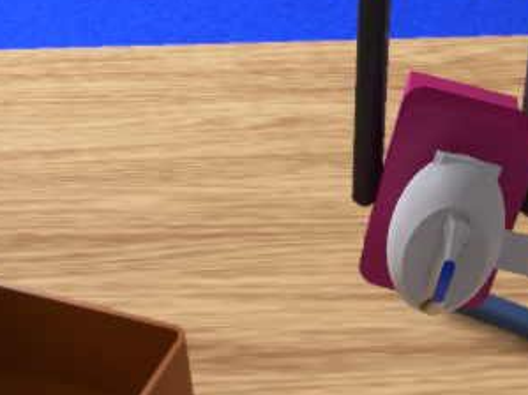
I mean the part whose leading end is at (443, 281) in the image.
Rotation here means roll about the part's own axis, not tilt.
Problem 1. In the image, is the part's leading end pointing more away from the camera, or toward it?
toward
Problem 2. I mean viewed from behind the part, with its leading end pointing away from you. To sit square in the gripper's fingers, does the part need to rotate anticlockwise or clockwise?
clockwise
